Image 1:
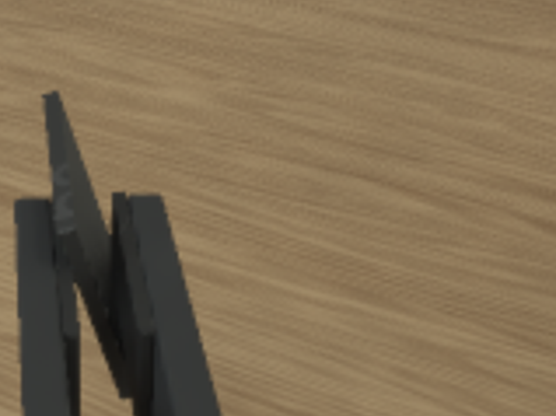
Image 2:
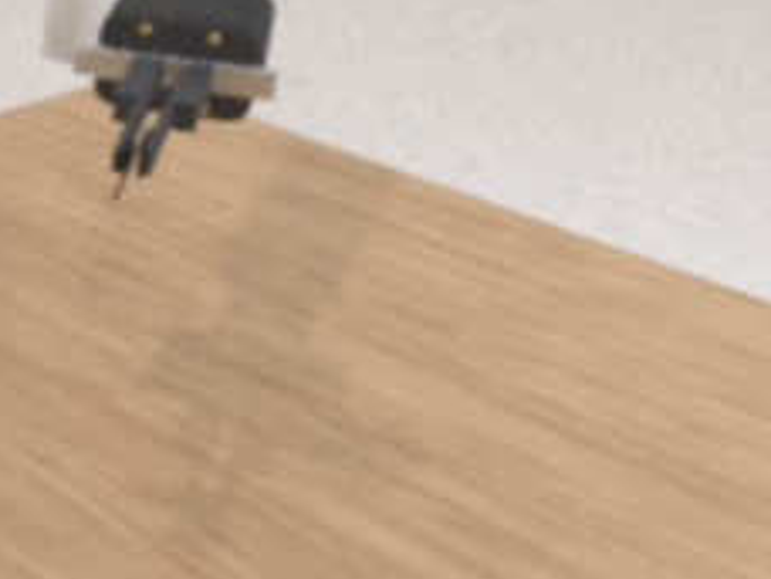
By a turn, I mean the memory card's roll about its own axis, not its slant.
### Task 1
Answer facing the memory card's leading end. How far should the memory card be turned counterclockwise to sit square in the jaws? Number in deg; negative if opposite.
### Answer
+17
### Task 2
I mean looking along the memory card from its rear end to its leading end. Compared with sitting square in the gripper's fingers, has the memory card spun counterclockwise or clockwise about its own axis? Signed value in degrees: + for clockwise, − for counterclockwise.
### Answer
-17
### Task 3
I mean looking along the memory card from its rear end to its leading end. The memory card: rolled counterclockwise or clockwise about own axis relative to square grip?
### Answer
counterclockwise
